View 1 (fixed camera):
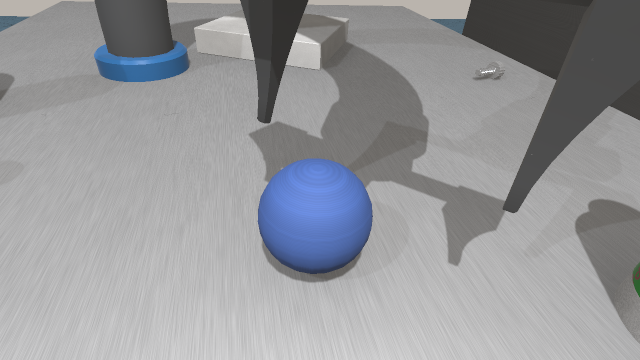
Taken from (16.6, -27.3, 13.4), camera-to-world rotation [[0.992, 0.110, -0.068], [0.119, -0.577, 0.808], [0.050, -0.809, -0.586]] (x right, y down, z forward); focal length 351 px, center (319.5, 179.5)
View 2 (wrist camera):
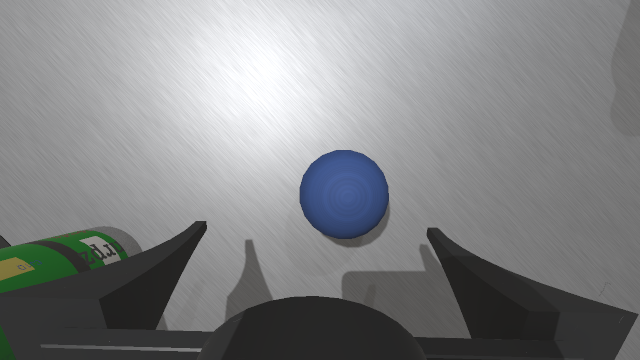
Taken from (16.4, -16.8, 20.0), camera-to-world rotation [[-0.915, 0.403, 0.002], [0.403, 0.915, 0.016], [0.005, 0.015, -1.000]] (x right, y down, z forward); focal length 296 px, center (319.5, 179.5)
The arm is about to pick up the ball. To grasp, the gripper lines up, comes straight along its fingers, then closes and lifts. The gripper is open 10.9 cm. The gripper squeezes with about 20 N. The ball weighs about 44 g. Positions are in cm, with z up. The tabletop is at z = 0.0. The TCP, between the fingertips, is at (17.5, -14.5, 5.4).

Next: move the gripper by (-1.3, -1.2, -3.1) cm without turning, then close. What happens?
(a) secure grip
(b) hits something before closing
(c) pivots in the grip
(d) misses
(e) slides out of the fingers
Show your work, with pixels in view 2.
Open fingertips: (237, 188) and (419, 194)
Their height above the table: 2.3 cm
Way in: clear.
The fingers overlap it by 2.9 cm from their tips.
Width at the pads: 5.1 cm
Once gripped, the pads press on it head-on.
Weight: about 44 g
Center of mass: (343, 194)
The pads can hold that.
Answer: a

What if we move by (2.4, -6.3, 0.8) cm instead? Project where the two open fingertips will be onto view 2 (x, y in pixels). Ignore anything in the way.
(98, 123) and (332, 130)

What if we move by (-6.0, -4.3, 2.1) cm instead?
(275, 82) and (534, 90)
